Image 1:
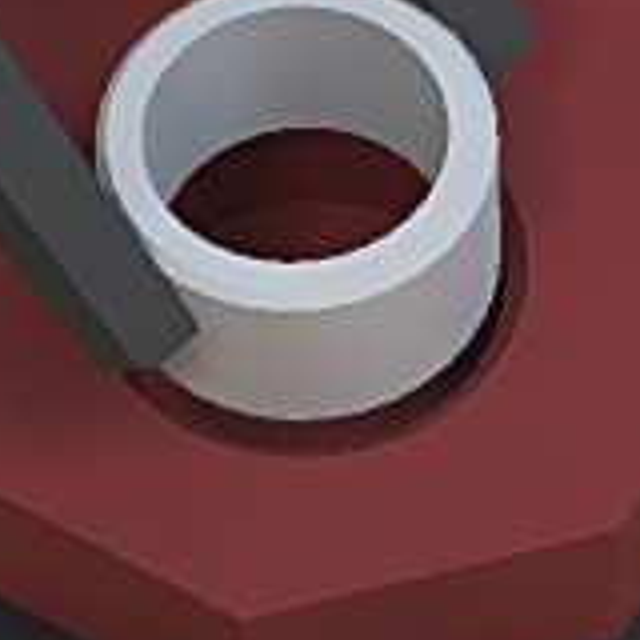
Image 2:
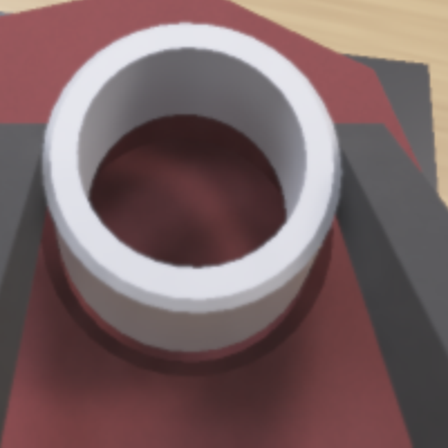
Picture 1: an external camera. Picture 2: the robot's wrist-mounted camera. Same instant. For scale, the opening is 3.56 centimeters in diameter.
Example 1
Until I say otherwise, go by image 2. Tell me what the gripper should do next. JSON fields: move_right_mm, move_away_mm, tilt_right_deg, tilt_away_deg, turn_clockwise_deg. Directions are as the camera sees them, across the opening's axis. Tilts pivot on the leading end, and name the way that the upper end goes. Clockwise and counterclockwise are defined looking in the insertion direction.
{"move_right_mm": 0.0, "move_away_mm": 0.2, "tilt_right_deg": 0, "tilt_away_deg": 0, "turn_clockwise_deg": 0}
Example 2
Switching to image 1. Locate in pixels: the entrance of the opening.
(306, 266)
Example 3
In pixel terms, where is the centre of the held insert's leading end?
(304, 251)
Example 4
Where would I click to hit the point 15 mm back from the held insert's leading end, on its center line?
(297, 158)
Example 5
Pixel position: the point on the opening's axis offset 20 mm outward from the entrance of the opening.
(297, 141)
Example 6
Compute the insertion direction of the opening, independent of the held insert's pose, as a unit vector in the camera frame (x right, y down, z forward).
[0.07, 0.58, 0.81]
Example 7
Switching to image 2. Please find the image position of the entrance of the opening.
(186, 211)
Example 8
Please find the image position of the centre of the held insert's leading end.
(186, 206)
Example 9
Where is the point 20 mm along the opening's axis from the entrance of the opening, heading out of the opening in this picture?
(190, 151)
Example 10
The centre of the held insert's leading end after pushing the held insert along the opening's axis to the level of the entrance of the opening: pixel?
(186, 212)
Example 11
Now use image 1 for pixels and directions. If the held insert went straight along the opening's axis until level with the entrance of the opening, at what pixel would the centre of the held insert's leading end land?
(305, 264)
